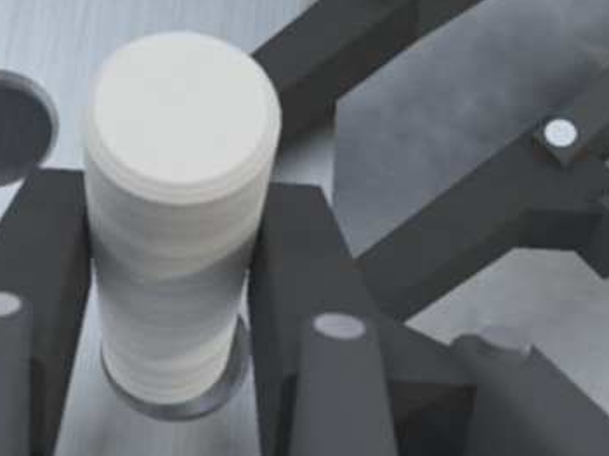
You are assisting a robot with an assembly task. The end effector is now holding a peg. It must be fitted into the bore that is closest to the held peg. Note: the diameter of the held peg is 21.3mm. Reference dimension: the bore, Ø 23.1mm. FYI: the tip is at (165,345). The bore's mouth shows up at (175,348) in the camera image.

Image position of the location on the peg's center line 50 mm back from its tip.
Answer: (173,215)
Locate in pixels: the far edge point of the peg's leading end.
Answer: (169,296)
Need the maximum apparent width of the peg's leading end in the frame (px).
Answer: 106 px
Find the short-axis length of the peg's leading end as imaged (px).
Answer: 100 px
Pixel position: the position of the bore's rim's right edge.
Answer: (243,353)
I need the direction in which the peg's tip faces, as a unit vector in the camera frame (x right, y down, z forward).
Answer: [-0.03, 0.42, 0.91]
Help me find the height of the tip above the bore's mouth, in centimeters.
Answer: 0.13 cm
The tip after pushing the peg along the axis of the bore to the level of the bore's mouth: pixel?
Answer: (165,348)
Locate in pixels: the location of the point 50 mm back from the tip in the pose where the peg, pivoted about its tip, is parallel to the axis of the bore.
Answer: (173,215)
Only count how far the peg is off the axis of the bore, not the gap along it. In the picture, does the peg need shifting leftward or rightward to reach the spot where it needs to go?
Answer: It needs shifting rightward.
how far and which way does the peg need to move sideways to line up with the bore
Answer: 1.8 mm right
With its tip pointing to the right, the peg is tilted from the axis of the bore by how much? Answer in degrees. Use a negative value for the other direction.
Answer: 0
